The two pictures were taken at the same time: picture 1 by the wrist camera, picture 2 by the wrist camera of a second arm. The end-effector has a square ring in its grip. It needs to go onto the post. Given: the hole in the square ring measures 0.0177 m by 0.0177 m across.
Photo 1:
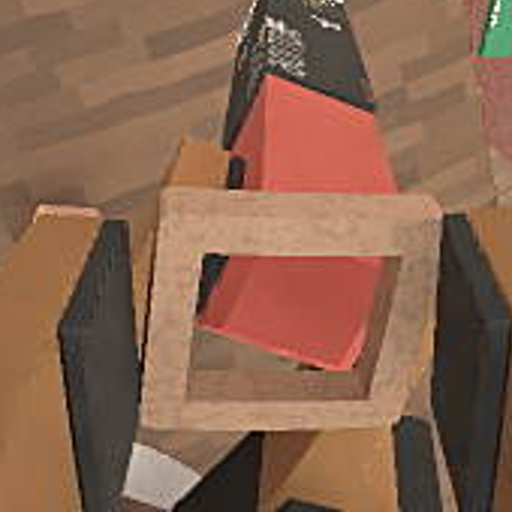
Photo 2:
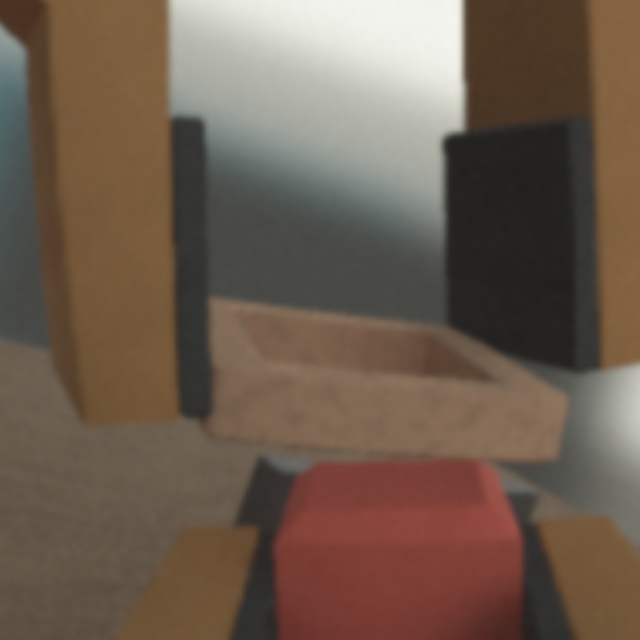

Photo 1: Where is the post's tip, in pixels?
[306, 301]

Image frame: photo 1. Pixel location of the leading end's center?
[282, 303]

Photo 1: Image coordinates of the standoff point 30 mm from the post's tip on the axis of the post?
[317, 495]

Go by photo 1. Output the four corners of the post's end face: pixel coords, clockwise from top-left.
[272, 229], [393, 270], [338, 367], [222, 328]

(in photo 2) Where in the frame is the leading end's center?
[347, 404]

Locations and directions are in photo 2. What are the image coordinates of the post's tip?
[396, 482]

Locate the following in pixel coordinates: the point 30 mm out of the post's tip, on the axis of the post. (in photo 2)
[386, 97]

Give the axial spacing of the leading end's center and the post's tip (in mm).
6

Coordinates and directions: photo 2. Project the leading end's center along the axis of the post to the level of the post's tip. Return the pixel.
[350, 475]

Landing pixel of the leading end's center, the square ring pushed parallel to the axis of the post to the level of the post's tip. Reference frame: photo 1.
[282, 273]

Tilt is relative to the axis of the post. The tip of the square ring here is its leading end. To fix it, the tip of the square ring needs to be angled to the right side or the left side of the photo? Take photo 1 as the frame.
It needs to be angled to the right side.

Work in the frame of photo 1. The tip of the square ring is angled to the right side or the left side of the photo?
It is angled to the left side.

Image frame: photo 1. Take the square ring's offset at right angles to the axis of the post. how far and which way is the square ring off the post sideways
2 mm left

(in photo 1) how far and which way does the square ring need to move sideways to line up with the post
2 mm right

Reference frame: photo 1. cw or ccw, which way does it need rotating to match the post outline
cw

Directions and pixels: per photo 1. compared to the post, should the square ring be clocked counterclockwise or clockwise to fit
clockwise

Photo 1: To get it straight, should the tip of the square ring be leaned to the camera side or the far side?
Lean it 6° to the far side.

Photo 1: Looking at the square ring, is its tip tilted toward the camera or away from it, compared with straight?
toward

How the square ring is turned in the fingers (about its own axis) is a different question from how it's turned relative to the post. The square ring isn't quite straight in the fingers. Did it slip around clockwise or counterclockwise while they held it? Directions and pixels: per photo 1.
It slipped around clockwise, 9 degrees.

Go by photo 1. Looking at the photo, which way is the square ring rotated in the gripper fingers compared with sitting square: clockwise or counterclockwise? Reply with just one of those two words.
clockwise

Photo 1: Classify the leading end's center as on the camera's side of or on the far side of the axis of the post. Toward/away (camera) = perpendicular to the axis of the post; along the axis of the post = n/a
Camera's side

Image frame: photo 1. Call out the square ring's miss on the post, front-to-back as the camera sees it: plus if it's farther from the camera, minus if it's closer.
-3 mm

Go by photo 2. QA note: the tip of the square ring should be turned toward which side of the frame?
Right

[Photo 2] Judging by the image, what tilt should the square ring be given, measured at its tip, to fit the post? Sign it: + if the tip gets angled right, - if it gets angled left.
11°
